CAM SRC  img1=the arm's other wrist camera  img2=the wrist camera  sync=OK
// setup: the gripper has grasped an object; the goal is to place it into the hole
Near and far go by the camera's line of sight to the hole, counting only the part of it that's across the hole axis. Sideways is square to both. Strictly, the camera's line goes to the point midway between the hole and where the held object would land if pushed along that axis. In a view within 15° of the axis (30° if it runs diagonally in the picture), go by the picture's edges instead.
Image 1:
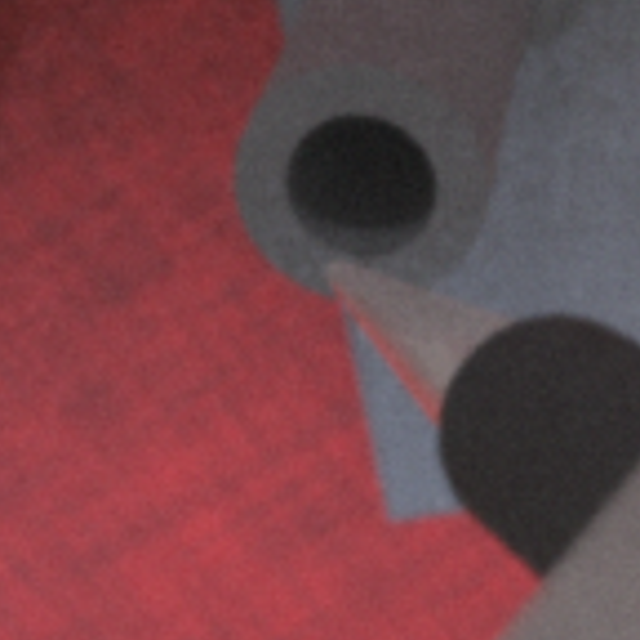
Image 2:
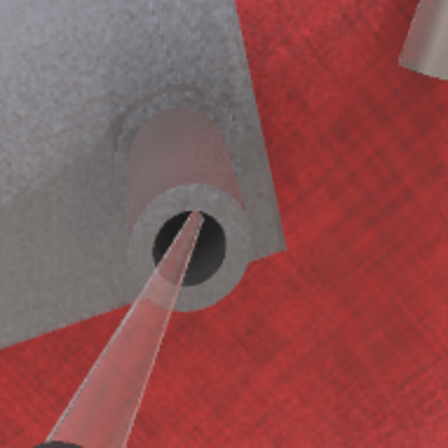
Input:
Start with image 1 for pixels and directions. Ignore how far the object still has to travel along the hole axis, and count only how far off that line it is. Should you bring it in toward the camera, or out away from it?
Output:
In toward the camera
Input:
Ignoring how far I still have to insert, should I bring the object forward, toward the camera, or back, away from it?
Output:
I should bring it forward.
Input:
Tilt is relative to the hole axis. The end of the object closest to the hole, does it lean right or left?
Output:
It leans left.
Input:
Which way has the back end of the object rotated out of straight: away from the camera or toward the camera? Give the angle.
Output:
Toward the camera, 16°
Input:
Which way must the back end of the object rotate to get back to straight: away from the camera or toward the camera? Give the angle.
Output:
Away from the camera, 16°
